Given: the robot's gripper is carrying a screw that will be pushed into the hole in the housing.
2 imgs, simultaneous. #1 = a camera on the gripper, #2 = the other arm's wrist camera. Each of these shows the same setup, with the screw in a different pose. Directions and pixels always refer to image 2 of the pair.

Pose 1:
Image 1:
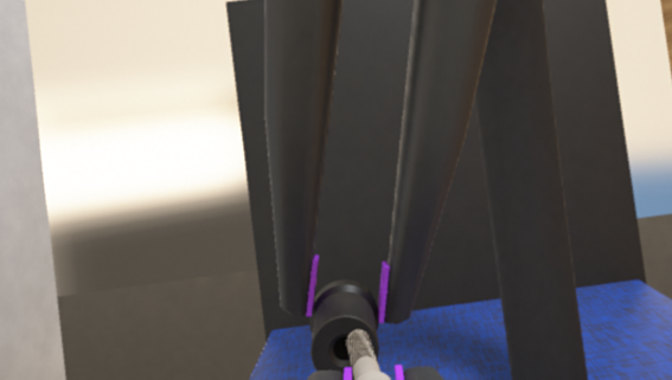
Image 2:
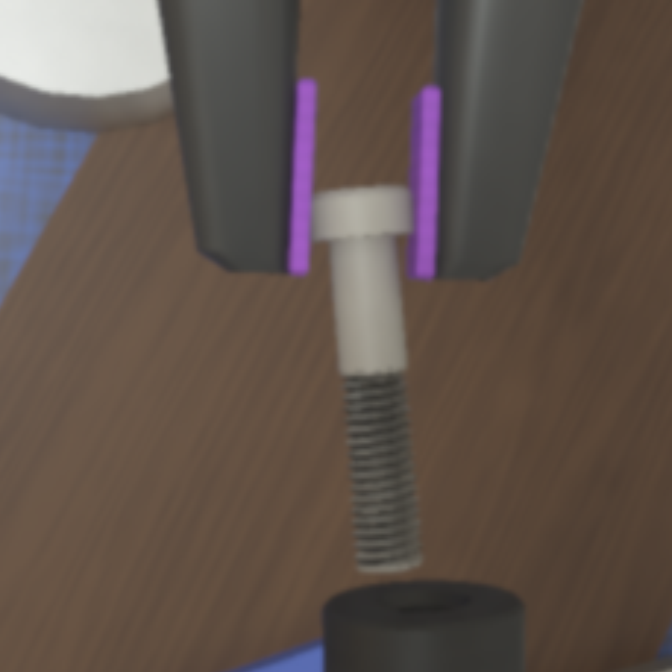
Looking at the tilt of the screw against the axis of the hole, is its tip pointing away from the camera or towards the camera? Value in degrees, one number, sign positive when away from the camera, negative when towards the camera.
0
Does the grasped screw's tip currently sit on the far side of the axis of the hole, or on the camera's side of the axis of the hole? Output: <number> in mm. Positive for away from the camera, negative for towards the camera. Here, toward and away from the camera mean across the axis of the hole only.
-4.1
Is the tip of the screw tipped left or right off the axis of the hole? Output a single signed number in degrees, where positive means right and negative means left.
4
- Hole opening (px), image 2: [423, 600]

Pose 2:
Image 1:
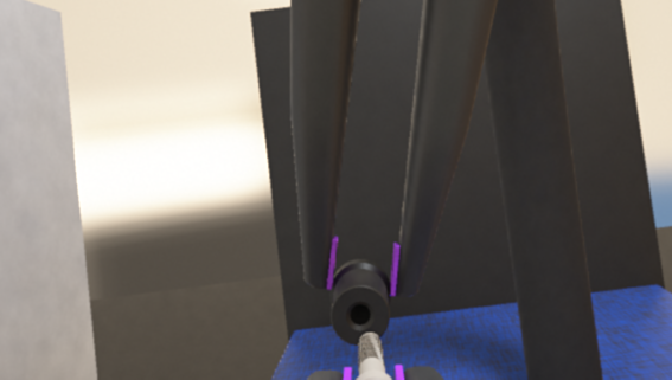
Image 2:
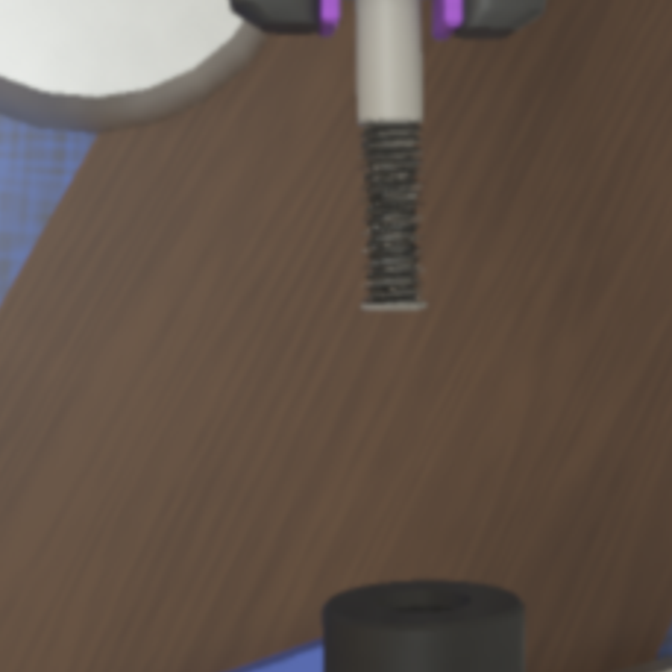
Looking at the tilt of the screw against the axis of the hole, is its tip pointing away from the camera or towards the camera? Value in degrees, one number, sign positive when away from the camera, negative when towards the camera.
1
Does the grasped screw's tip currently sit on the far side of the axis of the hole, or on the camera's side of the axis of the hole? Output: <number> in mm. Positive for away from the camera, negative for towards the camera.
-1.6
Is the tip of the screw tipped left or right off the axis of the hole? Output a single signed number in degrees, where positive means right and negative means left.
1
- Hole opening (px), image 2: [423, 600]

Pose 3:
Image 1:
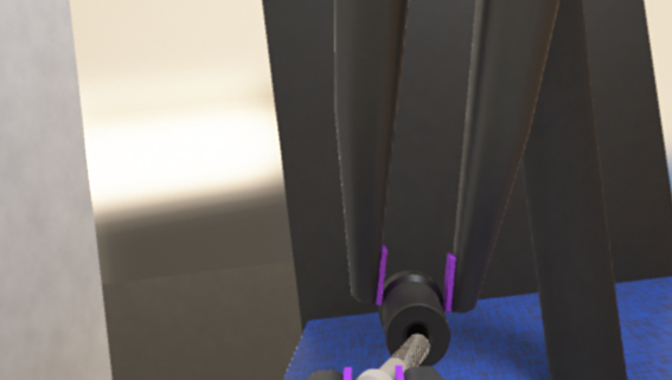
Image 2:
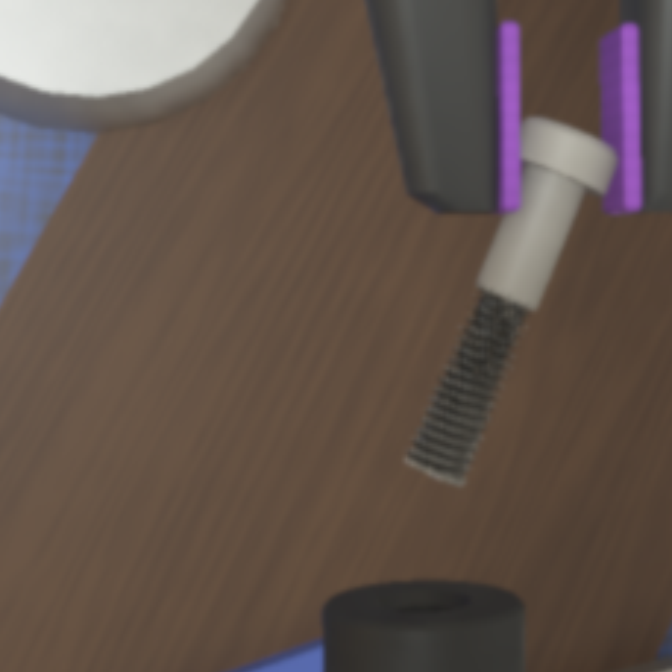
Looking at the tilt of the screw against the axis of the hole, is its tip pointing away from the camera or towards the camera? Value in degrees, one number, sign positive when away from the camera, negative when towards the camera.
0
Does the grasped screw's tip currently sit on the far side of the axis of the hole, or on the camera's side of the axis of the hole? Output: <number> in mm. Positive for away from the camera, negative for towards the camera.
-2.1
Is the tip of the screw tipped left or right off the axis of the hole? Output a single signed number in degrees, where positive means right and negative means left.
-23
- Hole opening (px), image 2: [423, 600]
